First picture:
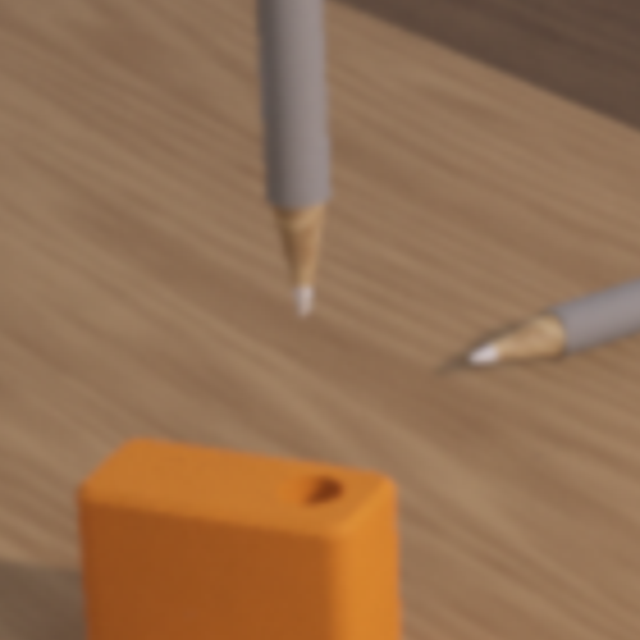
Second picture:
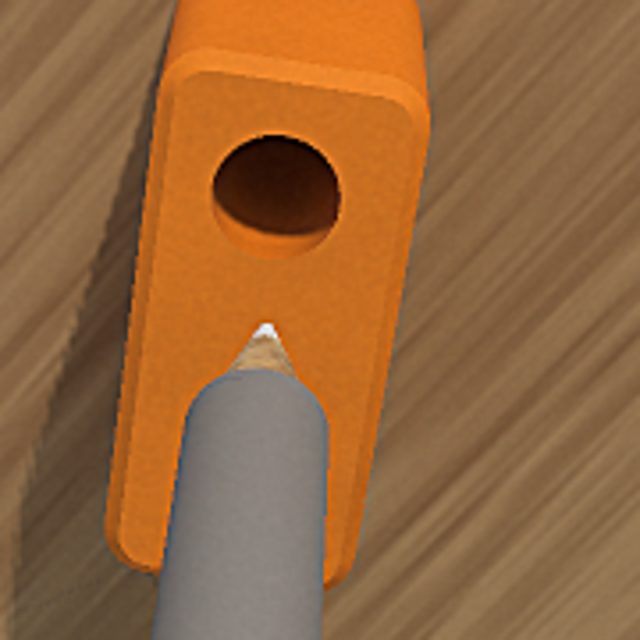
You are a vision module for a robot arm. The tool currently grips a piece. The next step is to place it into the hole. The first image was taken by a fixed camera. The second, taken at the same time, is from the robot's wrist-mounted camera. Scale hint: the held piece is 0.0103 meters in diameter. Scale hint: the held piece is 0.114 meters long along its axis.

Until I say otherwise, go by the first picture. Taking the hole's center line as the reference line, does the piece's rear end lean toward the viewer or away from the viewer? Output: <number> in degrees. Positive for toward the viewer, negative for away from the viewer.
-1
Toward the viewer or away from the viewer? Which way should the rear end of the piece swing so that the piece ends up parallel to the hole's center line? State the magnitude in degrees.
Toward, 1°
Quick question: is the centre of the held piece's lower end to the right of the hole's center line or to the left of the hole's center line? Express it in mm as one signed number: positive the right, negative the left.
0.2
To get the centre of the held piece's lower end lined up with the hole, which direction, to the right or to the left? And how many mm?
Left, 0.2 mm
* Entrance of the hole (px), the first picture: (310, 490)
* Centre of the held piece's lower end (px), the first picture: (303, 314)
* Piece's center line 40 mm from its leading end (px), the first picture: (292, 72)
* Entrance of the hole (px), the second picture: (275, 198)
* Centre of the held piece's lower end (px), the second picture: (266, 329)
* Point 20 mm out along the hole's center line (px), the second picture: (270, 280)
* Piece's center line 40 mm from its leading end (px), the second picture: (243, 567)
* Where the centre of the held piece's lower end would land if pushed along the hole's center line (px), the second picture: (276, 195)
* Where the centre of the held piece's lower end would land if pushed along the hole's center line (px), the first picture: (311, 490)
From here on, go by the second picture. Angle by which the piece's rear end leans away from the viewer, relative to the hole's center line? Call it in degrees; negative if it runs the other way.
0
